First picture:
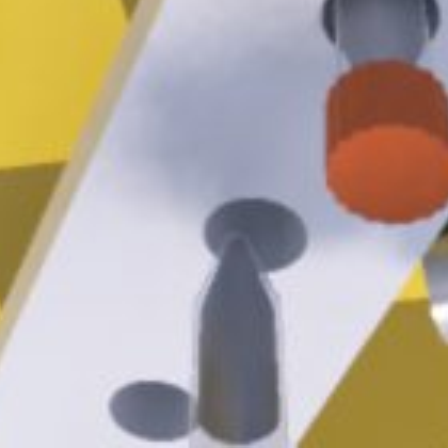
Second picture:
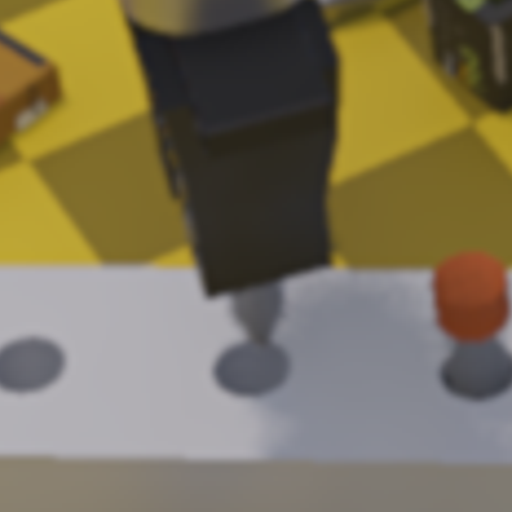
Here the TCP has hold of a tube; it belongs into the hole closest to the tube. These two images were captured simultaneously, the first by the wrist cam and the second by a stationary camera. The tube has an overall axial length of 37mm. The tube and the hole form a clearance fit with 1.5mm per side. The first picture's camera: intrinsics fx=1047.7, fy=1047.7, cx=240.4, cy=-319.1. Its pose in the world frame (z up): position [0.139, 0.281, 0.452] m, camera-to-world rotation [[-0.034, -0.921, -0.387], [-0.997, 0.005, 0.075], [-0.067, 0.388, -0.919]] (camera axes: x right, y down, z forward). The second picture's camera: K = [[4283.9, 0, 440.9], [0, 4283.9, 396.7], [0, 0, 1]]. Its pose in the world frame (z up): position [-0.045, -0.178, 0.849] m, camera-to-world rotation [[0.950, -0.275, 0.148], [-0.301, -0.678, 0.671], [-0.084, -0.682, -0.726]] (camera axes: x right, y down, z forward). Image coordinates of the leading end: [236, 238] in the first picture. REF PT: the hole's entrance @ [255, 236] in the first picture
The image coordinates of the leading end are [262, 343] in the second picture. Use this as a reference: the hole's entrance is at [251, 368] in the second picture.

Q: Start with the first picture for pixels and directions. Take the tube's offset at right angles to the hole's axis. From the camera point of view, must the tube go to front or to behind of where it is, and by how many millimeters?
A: To behind, 2.5 mm
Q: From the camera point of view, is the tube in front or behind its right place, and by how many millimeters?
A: In front, 2.5 mm
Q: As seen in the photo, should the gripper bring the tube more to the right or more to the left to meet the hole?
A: It should bring it more to the right.
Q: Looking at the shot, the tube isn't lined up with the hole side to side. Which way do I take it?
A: Right
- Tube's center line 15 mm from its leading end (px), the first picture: [238, 364]
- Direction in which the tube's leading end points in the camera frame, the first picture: [-0.02, -0.38, 0.92]
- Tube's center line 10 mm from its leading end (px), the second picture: [257, 303]
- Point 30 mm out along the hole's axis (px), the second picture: [229, 233]
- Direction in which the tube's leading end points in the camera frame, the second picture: [0.05, 0.62, 0.78]
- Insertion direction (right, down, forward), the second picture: [0.08, 0.68, 0.73]
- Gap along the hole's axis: 2.5 mm
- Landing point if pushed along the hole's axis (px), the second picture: [264, 355]
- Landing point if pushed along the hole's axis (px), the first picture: [237, 219]
